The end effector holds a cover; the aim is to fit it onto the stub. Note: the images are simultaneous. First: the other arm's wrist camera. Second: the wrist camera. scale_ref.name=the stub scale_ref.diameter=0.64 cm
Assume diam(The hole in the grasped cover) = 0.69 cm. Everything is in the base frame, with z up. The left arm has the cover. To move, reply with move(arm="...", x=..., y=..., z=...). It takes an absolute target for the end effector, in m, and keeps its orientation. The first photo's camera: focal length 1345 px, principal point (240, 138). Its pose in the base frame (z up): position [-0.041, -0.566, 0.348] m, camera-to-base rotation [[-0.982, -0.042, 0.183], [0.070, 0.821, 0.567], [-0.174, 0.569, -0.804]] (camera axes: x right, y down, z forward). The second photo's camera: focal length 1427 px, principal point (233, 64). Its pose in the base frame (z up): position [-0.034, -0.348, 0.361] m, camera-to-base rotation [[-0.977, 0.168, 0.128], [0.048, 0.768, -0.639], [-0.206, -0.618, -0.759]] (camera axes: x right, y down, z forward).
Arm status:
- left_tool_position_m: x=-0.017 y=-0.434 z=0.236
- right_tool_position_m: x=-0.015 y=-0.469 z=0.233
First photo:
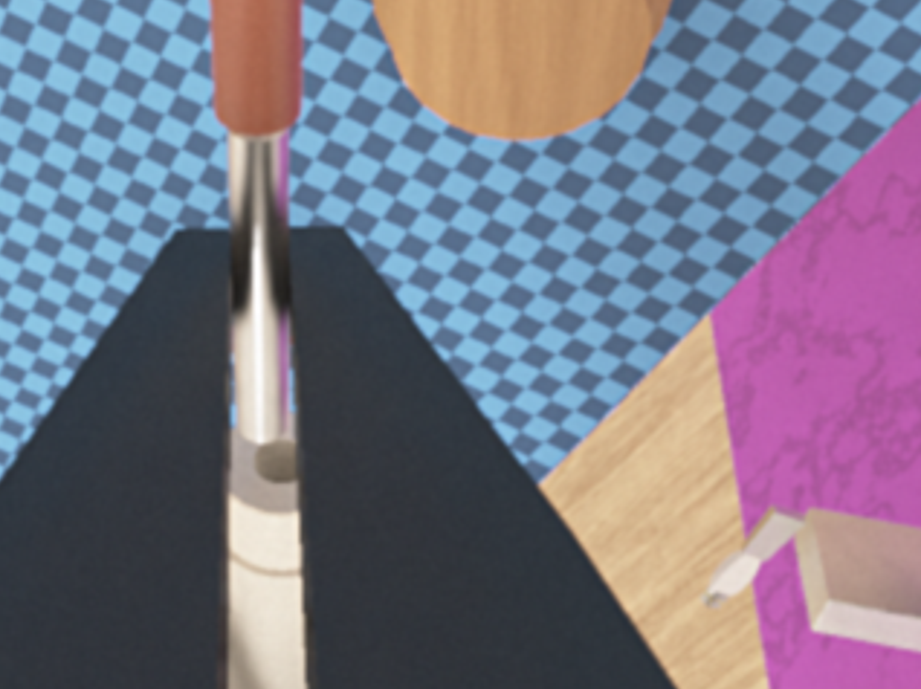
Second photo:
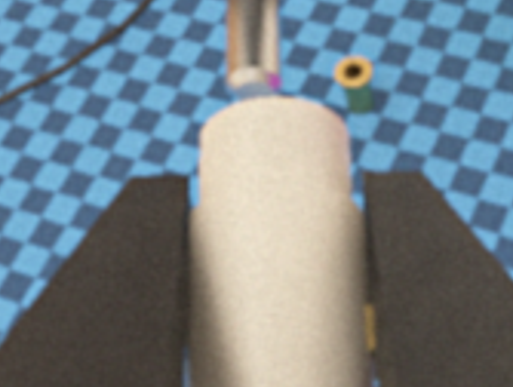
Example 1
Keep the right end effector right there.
move(arm="right", x=-0.015, y=-0.469, z=0.233)

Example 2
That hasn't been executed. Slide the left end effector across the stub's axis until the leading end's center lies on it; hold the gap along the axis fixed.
move(arm="left", x=-0.015, y=-0.434, z=0.236)
